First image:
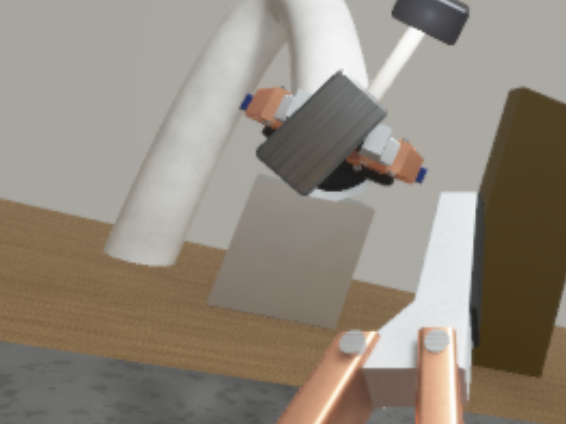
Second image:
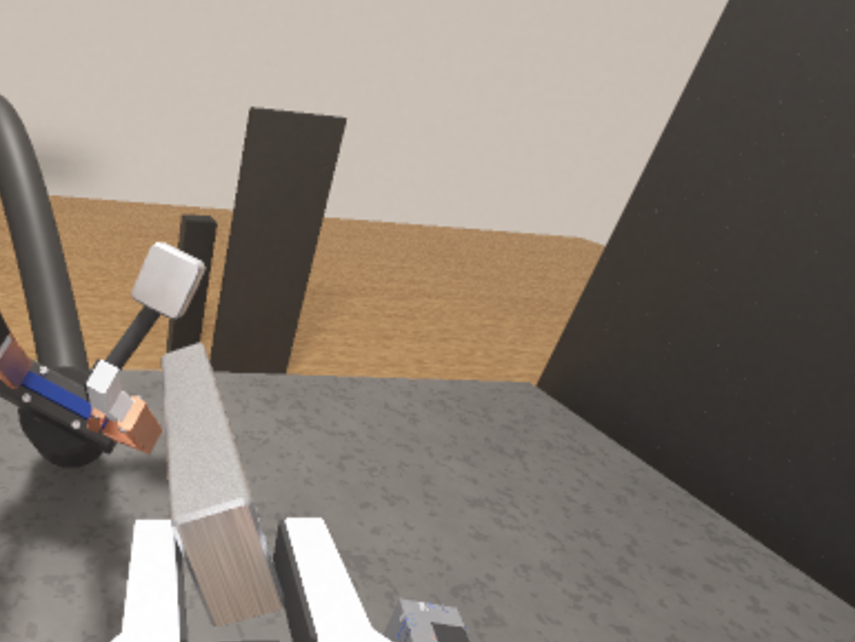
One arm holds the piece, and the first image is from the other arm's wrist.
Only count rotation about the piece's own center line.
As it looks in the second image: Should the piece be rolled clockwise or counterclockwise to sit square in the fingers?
Clockwise
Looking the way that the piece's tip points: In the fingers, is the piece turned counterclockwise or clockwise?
Counterclockwise
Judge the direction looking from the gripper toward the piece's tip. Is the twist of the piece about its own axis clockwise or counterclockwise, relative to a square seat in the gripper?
Counterclockwise
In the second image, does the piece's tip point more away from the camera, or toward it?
Away
